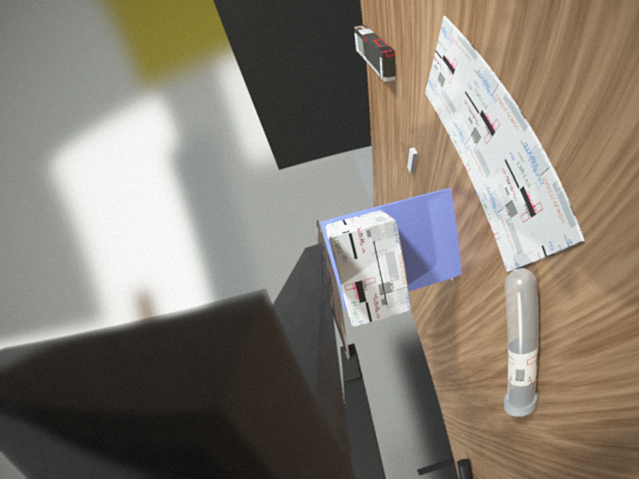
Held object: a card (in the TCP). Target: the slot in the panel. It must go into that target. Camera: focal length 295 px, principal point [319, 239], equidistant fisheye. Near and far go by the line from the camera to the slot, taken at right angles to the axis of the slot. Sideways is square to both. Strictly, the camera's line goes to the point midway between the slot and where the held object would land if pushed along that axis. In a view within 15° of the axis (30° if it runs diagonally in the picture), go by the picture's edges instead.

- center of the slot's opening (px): [381, 275]
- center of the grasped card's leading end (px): [328, 254]
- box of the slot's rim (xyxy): [373, 243, 387, 304]
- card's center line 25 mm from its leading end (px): [329, 267]
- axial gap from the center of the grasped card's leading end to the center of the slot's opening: 0.02 cm
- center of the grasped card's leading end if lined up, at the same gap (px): [381, 275]
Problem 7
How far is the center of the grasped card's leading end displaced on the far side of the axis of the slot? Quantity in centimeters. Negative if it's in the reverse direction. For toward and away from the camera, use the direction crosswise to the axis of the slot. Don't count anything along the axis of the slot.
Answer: -3.21
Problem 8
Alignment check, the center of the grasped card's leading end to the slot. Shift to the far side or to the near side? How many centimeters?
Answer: 3.21 cm to the far side
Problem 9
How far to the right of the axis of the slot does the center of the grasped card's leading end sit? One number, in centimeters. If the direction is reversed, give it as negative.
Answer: -2.98
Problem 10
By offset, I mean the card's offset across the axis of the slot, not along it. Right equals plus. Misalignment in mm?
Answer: -29.8 mm
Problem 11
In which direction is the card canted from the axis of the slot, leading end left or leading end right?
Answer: right
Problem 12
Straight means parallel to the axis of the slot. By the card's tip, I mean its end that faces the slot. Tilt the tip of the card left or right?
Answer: Left
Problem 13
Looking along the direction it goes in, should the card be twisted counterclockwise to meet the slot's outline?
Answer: No.
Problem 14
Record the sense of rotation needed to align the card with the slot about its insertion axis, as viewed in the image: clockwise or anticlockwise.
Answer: clockwise
